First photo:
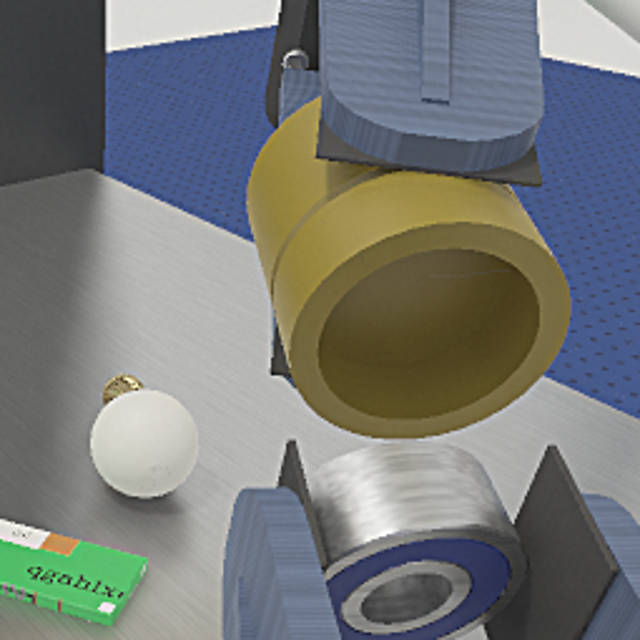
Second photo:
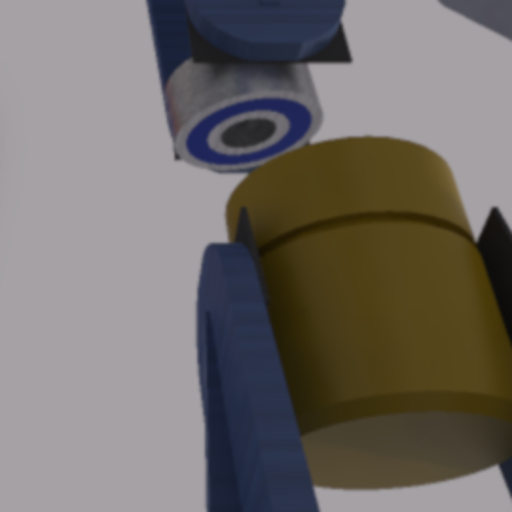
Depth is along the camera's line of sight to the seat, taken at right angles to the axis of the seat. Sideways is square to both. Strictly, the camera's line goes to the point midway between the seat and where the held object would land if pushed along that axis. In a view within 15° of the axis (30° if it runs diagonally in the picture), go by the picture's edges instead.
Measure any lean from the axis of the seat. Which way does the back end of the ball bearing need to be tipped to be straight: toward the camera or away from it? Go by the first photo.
The back end needs to be tipped toward the camera.
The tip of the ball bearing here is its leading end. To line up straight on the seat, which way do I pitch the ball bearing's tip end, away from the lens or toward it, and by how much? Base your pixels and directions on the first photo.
Away from the lens, 9°
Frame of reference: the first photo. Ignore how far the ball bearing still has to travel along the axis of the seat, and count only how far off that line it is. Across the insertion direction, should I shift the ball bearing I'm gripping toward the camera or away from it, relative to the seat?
I should shift it toward the camera.
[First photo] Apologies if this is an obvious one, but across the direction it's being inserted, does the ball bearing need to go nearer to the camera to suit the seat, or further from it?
nearer
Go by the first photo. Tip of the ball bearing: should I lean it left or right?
Right.
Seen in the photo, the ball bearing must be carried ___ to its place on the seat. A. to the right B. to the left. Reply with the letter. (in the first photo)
A
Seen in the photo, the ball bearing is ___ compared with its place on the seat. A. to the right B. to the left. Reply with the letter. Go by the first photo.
B
